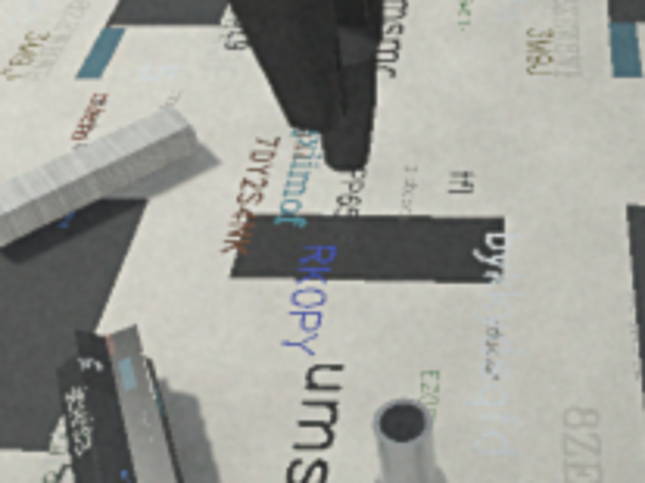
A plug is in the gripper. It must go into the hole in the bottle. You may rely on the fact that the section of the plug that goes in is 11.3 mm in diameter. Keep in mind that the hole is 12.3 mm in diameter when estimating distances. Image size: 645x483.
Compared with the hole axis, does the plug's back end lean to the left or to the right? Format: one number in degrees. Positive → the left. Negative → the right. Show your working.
Tip at [346, 157]
20 mm back along its center line: [343, 67]
If it were straight, that would be at [333, 66]
The difference has a component of 10.2 px to the right
At about 5.8 px/mm, that's 10.2 / 5.8 = 1.8 mm
Its back end leans asin(1.8 / 20) = 5° that way, so its tip points to the left
Final answer: -5
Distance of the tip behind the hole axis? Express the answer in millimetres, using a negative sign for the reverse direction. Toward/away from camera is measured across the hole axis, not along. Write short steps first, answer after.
Tip at [346, 157], hole at [402, 422]
Gap along the axis ≈ 86.2 mm
Pushed straight in, it lands at [384, 420]
Its miss has a component of 4.6 px away from the viewer
Scale that way ≈ 3.17 px/mm
Offset = 4.6 / 3.17 = 1.5 mm
Final answer: 1.5
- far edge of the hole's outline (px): [400, 403]
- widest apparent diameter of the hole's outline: 47 px
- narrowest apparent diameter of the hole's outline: 39 px
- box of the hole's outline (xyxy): [379, 403, 426, 442]
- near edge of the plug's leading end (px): [348, 172]
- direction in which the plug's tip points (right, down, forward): [-0.03, 0.64, 0.77]
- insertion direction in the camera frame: [0.06, 0.65, 0.76]
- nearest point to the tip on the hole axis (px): [371, 159]
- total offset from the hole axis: 4.9 mm
